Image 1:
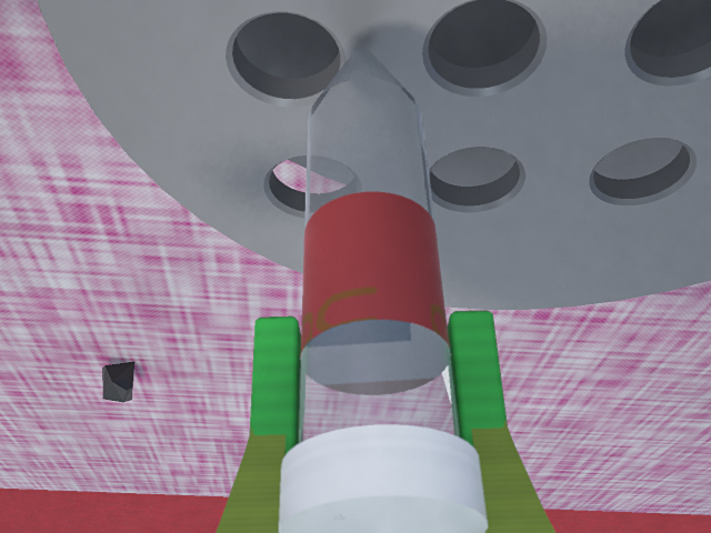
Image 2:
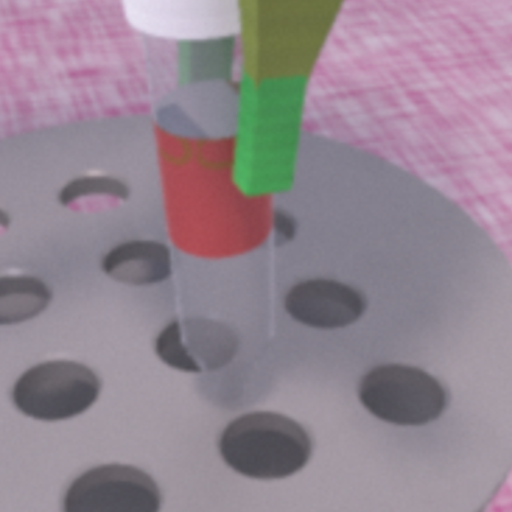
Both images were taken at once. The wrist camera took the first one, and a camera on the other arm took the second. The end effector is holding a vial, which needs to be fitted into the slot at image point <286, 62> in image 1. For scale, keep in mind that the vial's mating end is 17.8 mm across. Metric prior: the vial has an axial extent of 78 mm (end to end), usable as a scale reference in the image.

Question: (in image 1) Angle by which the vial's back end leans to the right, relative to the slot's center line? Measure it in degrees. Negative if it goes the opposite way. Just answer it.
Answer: +2
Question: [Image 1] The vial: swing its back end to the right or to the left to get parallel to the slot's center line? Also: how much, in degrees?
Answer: left, 2°
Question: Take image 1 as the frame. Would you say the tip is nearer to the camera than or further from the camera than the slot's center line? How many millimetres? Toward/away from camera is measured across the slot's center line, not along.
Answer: nearer, 4 mm
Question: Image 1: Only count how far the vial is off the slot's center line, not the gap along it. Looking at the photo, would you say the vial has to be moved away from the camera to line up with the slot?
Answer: Yes
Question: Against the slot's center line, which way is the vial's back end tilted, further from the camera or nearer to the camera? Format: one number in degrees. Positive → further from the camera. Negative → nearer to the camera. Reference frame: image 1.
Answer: -4
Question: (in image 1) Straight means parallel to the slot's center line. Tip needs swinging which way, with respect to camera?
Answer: Toward the camera.
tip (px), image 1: [362, 60]
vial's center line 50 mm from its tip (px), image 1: [373, 306]
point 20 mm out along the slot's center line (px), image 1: [277, 147]
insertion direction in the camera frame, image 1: [0.01, -0.83, 0.56]
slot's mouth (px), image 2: [265, 440]
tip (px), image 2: [231, 392]
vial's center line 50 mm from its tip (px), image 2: [215, 159]
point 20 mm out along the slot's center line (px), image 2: [271, 367]
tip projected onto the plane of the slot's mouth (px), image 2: [230, 400]
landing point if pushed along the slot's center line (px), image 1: [362, 51]
